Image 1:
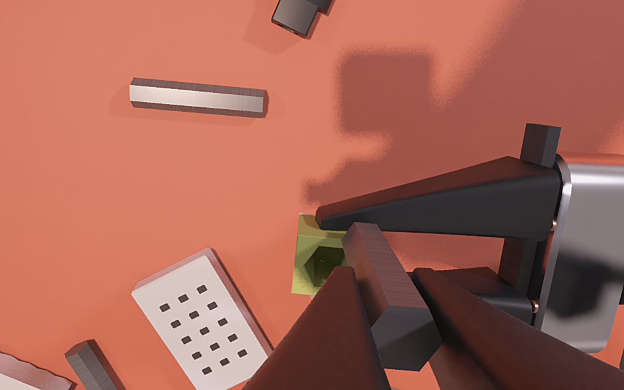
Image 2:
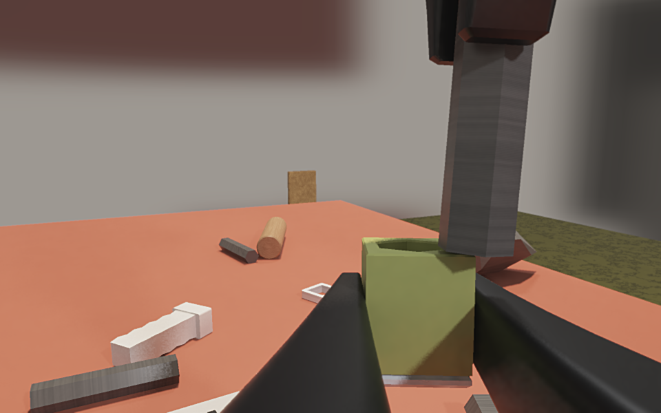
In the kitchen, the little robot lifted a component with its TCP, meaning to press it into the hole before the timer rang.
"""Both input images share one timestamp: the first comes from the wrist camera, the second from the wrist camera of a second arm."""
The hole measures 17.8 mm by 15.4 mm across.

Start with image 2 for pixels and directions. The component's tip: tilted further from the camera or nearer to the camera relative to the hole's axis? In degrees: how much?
1 deg nearer
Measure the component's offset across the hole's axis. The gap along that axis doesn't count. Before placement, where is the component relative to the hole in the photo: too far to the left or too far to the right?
It's too far to the right.
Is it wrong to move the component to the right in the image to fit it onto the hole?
Yes
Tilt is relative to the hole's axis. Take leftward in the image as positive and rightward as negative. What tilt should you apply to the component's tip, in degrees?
-3°
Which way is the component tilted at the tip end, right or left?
Left
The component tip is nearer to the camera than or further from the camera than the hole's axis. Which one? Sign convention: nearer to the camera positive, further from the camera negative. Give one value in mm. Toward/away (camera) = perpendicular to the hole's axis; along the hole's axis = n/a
7.8
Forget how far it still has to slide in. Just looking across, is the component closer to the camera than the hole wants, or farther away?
closer
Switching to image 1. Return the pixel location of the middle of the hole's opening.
(329, 268)
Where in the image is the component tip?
(363, 241)
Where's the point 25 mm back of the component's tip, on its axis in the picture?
(373, 266)
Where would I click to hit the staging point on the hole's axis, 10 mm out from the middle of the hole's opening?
(330, 280)
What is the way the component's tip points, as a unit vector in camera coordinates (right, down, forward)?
[0.00, -0.18, 0.98]
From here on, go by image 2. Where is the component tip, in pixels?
(474, 250)
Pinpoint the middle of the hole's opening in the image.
(412, 245)
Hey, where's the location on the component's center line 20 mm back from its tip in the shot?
(482, 153)
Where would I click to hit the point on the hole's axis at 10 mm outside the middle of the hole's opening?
(412, 201)
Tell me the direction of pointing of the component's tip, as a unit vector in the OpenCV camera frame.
[-0.07, 1.00, 0.07]
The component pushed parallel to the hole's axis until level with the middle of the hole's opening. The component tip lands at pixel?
(473, 253)
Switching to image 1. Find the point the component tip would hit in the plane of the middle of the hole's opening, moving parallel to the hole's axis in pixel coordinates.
(363, 241)
